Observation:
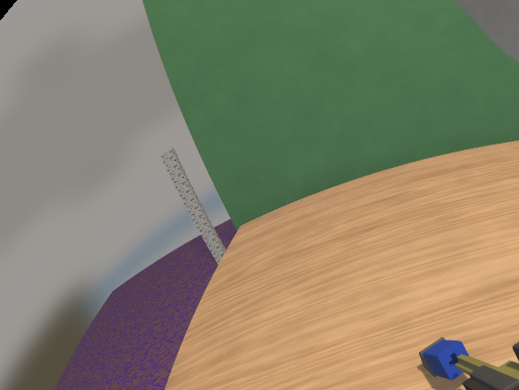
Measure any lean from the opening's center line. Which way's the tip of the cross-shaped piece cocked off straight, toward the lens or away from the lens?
Away

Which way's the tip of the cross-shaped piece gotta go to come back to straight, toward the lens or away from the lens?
Toward

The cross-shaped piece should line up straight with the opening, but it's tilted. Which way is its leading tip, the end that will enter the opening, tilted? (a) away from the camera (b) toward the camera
a

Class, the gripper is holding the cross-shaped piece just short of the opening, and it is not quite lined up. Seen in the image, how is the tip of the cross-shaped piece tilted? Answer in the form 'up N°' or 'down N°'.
up 4.4°

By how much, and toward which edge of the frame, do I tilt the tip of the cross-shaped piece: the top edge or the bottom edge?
4.4° toward the bottom edge

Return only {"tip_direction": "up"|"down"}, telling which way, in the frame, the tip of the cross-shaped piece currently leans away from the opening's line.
{"tip_direction": "up"}
